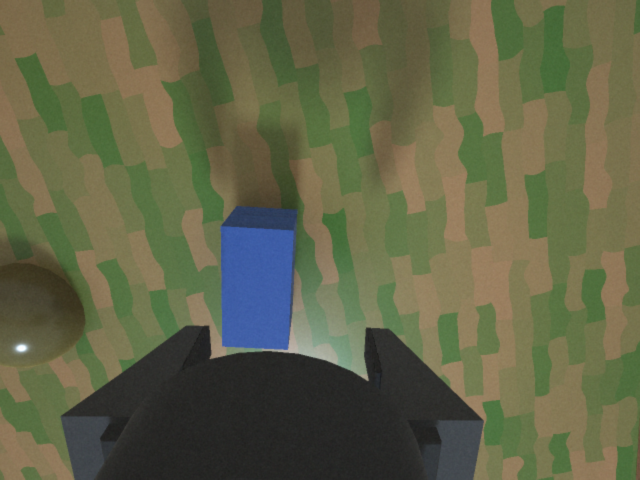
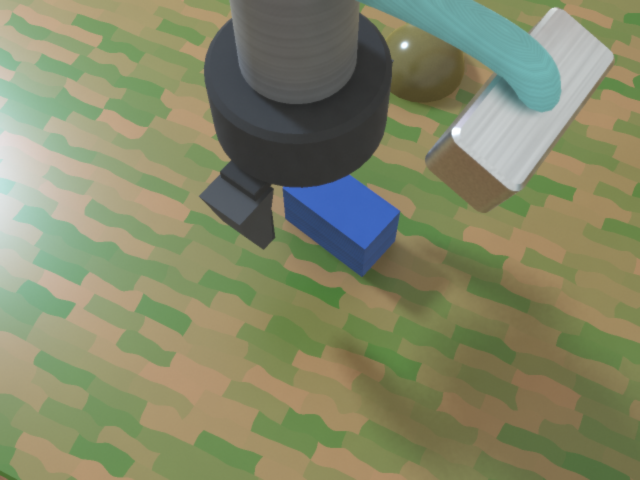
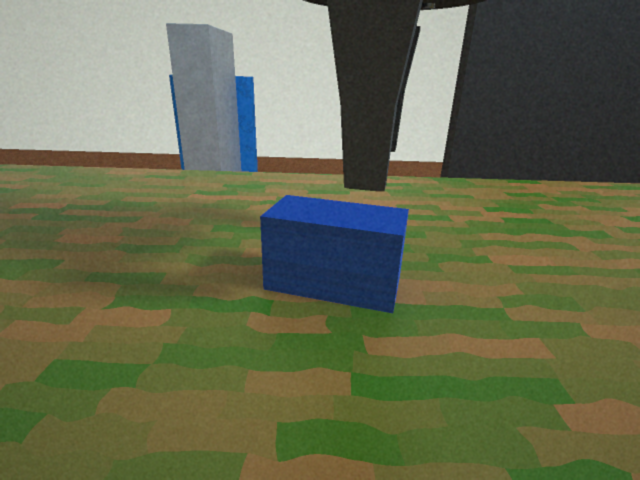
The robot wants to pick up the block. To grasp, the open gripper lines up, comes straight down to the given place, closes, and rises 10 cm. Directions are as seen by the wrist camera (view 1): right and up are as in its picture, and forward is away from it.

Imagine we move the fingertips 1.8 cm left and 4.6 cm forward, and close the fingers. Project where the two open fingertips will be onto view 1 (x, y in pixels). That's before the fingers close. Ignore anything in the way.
(200, 317) and (321, 319)

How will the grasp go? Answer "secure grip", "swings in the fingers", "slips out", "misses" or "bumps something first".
secure grip

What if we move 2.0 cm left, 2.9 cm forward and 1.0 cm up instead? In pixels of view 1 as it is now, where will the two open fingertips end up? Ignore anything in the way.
(186, 303) and (317, 305)

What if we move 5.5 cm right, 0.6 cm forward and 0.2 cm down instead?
(345, 341) and (492, 343)

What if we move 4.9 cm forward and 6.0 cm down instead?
(235, 429) and (354, 431)

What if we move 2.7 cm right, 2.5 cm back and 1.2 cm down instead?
(270, 393) and (451, 395)

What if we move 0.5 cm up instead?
(210, 326) and (364, 328)
